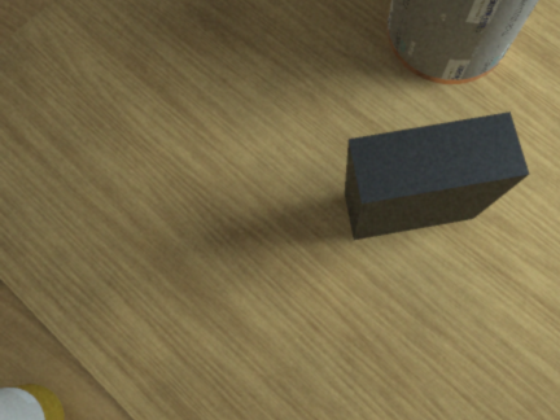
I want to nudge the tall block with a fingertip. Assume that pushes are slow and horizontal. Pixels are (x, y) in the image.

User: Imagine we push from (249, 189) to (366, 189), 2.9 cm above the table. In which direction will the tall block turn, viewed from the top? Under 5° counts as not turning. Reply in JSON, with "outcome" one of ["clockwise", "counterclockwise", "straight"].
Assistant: {"outcome": "straight"}
